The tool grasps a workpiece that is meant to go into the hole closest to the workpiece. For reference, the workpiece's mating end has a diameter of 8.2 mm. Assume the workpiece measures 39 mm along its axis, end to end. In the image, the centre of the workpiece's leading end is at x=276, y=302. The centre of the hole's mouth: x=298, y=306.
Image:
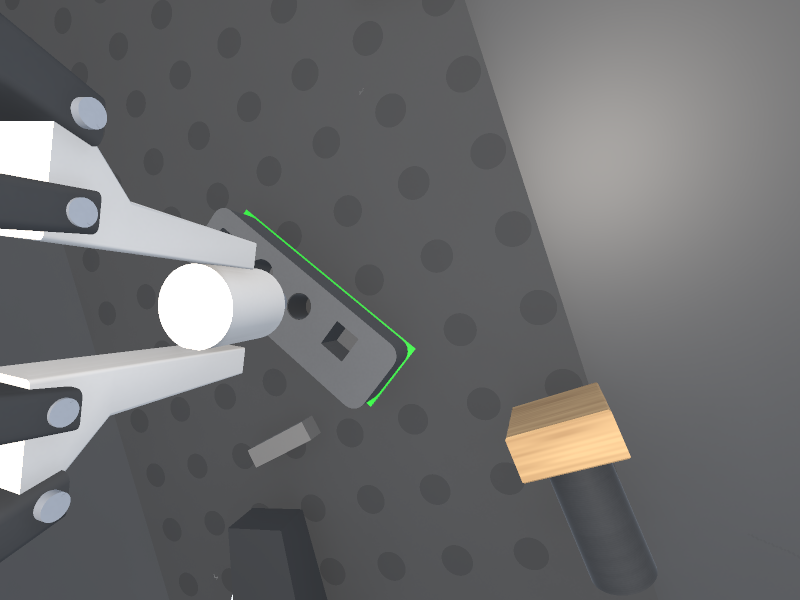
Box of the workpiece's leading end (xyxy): [265, 290, 287, 313]
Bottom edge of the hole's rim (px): x=298, y=318
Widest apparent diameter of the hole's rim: 25 px
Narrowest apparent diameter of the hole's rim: 23 px
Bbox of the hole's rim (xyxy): [287, 293, 310, 318]
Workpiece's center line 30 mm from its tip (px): x=218, y=305
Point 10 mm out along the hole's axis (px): x=284, y=306
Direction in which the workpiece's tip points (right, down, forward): [0.23, -0.04, 0.97]
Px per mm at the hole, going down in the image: 2.9
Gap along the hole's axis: 10 mm
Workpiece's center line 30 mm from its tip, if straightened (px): x=214, y=301
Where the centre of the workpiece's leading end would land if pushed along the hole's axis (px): x=291, y=302

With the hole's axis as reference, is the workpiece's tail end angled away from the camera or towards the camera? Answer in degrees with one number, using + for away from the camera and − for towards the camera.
-2

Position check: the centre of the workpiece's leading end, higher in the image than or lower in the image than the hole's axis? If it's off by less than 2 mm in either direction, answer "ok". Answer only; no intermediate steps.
ok

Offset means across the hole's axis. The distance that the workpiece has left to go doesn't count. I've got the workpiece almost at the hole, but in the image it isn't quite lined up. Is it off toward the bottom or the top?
top

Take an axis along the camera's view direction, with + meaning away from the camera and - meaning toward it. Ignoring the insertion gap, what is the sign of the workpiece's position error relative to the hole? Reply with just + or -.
+

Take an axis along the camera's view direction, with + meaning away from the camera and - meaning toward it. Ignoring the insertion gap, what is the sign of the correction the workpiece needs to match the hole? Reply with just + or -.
-
